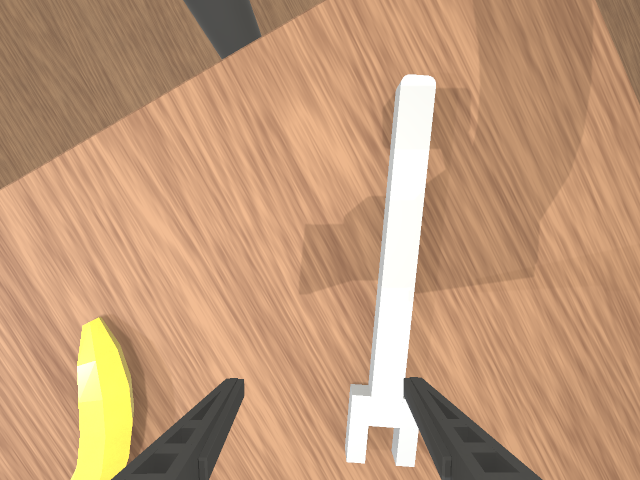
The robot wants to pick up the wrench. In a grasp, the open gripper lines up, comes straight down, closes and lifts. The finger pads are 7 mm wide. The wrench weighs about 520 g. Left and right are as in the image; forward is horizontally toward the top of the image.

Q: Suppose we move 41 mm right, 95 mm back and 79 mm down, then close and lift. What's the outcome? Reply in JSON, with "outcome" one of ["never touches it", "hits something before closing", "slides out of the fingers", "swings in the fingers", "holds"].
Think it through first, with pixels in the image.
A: Open fingertips: (339, 450) and (427, 449)
Their height above the table: 4 mm
Way in: clear.
The fingers overlap it by 7 mm from their tips.
Width at the pads: 44 mm
Once gripped, the pads press on it head-on.
Weight: about 520 g
Center of mass: (394, 297), 107 mm horizontally from the middle of where it's gripped
That's more twist than the pads can resist.
Answer: {"outcome": "swings in the fingers"}
